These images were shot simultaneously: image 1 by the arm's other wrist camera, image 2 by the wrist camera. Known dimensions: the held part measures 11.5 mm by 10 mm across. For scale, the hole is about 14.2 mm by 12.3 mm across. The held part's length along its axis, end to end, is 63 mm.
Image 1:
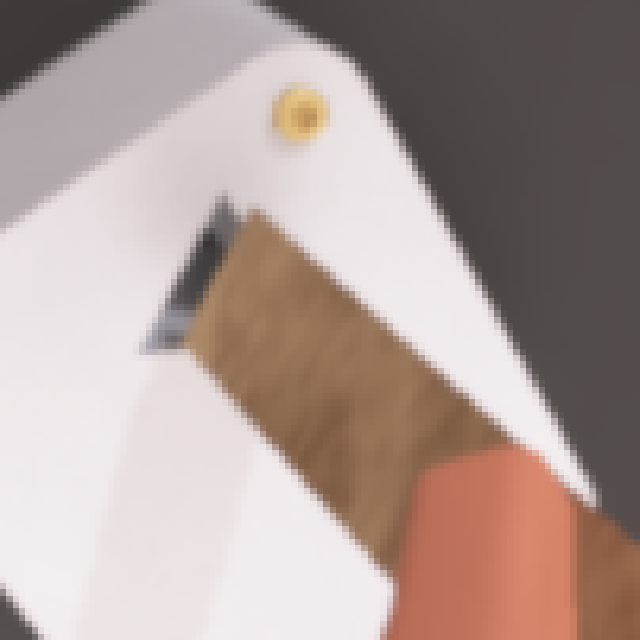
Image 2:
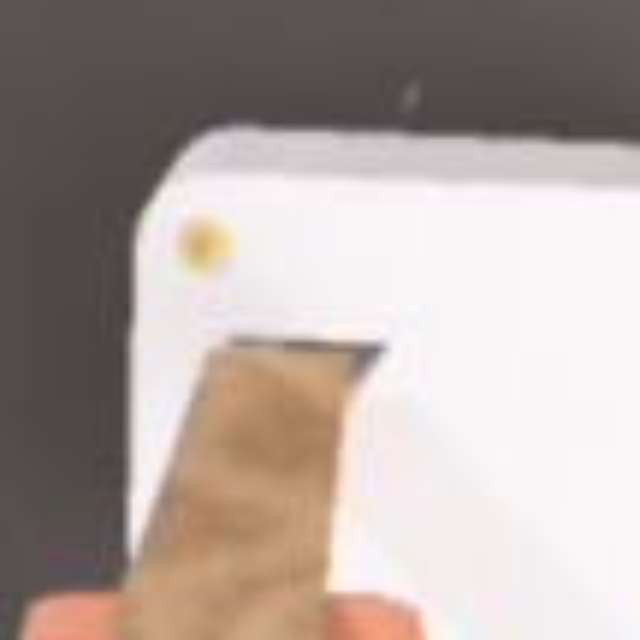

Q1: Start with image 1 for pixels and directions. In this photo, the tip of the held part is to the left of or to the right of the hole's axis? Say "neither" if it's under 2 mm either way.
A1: neither
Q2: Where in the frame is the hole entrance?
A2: (223, 294)
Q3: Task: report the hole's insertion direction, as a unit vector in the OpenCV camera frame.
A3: [-0.44, -0.39, 0.81]
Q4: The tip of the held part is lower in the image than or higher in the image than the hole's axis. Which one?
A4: higher
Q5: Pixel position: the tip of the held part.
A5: (251, 286)
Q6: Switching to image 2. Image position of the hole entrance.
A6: (305, 386)
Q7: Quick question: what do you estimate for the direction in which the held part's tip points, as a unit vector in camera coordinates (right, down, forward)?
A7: [0.12, -0.18, 0.98]
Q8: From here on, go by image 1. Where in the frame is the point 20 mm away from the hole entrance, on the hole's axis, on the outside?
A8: (318, 392)
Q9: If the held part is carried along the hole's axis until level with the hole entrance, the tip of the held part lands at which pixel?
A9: (227, 262)
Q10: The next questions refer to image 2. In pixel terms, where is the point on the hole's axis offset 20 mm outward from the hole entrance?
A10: (293, 462)
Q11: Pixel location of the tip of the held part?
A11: (279, 385)
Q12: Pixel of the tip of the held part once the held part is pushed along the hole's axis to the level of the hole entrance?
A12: (282, 367)
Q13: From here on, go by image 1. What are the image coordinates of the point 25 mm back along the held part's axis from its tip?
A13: (383, 416)
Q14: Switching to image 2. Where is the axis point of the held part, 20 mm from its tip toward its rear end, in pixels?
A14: (262, 464)
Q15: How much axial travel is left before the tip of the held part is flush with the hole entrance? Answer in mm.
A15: 5.4 mm
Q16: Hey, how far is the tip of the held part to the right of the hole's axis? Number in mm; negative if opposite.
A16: -2.2
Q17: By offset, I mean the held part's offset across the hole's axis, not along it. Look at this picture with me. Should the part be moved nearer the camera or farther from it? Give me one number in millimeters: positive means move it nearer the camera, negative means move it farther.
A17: -1.2 mm
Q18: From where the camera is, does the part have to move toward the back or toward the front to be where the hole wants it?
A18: back
